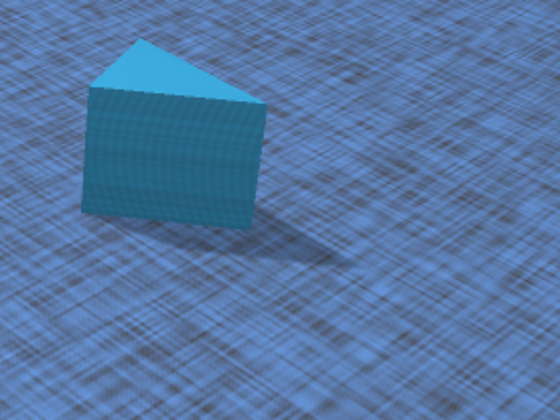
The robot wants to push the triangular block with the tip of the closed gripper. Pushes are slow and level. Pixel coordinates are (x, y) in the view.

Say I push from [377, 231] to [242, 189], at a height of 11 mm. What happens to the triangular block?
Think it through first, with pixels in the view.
In the view, it goes mostly left.
The center of mass is at [158, 139]. Projected to the push's height, it's at [156, 164].
The push's line passes through the center of mass.
Pushing left, through the center of mass, slides it with almost no turn.
Answer: It slides along with almost no turn.
